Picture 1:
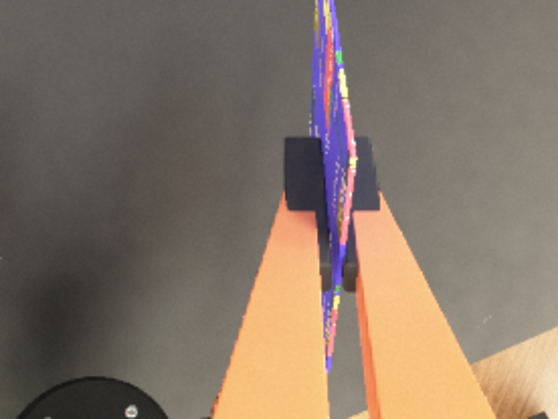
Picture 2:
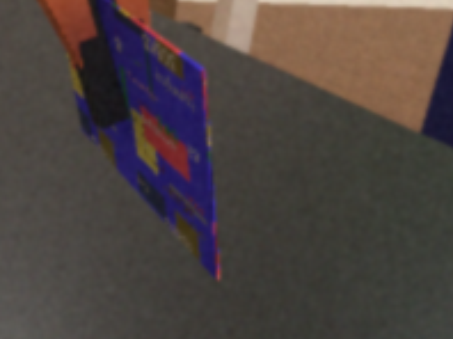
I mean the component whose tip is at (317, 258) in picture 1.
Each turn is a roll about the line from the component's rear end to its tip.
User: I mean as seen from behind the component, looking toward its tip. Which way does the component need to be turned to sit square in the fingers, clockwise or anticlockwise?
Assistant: clockwise
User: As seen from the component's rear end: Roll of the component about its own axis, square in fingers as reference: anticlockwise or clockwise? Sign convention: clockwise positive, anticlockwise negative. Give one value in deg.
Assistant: -3
